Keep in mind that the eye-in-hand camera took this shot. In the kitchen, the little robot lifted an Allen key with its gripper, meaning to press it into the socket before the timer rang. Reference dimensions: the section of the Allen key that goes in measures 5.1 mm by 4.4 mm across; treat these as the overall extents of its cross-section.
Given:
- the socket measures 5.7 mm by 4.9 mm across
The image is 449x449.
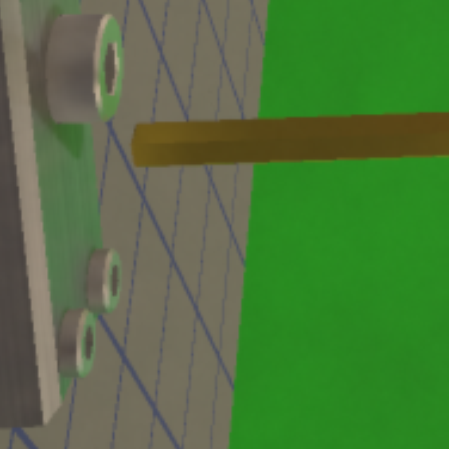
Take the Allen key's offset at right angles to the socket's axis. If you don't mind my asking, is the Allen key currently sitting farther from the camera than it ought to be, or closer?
farther
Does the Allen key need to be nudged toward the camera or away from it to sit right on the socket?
Toward it
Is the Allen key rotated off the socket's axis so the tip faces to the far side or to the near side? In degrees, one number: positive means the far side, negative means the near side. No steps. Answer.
7
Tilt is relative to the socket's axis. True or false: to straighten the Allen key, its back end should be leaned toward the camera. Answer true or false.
false
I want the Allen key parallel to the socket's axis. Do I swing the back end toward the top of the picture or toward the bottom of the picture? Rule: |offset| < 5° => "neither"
neither
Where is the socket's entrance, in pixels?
(111, 67)
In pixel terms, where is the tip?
(137, 145)
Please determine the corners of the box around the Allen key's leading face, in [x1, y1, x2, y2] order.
[129, 123, 145, 167]
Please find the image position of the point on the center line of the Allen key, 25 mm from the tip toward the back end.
(378, 136)
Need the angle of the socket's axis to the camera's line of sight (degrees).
77°
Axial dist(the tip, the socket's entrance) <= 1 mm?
Yes
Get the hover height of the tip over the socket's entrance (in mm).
0.4 mm
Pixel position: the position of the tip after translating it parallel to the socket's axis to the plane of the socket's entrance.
(133, 145)
